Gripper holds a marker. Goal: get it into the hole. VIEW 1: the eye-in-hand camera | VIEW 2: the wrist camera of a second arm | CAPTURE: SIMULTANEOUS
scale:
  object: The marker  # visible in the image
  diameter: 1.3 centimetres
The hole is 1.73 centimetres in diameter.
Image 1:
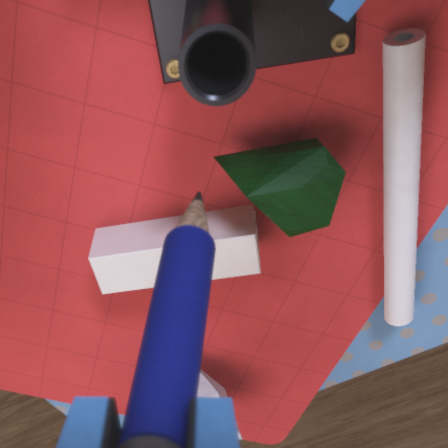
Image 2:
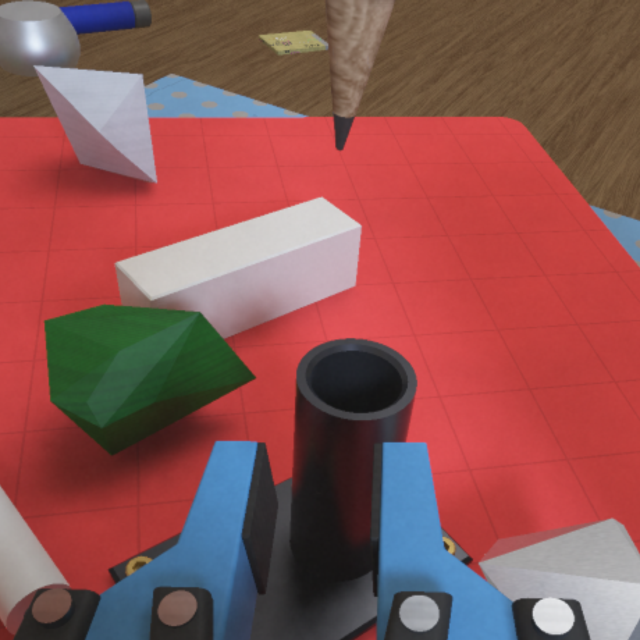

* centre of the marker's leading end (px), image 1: [199, 193]
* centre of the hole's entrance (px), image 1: [217, 66]
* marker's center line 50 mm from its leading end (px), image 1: [177, 315]
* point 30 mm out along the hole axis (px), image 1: [216, 113]
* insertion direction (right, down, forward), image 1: [0.05, -0.74, 0.67]
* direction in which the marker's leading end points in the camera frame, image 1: [0.11, -0.74, 0.66]
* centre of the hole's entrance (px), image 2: [357, 376]
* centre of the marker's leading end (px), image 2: [339, 148]
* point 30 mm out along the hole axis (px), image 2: [373, 235]
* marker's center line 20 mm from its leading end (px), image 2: [356, 22]
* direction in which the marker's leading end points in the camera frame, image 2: [-0.14, 0.72, 0.68]
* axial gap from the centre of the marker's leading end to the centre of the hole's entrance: 0.0342 m
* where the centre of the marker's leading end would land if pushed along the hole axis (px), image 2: [327, 310]
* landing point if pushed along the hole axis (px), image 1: [202, 135]
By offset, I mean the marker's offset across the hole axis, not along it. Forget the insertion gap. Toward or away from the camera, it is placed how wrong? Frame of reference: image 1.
Too far away from the camera
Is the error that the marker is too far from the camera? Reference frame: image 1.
Yes
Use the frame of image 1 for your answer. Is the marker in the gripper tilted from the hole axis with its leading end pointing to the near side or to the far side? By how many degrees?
0°
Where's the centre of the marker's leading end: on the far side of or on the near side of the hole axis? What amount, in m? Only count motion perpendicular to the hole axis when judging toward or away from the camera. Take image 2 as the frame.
far side, 0.0195 m
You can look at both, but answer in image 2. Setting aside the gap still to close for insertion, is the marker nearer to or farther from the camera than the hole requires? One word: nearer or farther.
farther
